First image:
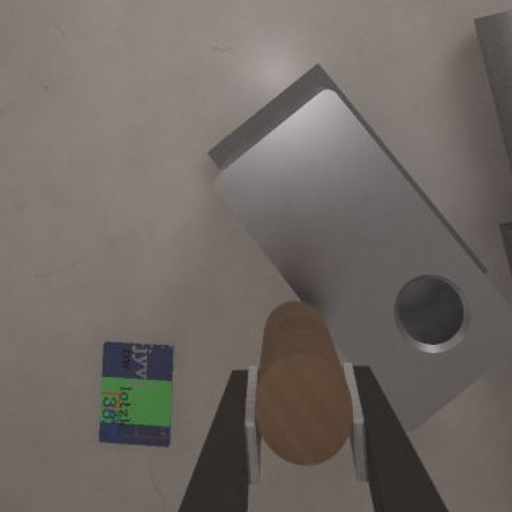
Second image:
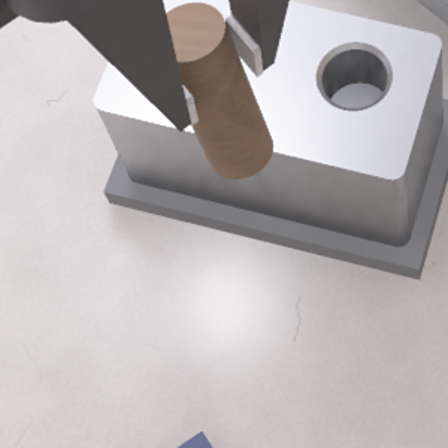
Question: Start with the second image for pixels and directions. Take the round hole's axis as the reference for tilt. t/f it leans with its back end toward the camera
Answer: false

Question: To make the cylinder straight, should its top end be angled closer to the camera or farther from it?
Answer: It should be angled closer to the camera.

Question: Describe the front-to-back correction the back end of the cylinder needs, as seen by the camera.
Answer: Leaning toward the camera

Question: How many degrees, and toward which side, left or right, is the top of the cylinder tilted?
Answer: 5 degrees, left

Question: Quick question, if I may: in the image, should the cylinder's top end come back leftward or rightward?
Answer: It should come back 5° rightward.

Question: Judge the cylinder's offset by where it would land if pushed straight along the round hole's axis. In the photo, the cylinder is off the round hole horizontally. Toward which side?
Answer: The left side

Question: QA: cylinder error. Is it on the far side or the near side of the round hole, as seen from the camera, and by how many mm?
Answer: Near side, 16.0 mm

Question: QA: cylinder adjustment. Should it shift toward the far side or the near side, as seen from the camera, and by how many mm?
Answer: Far side, 16.0 mm
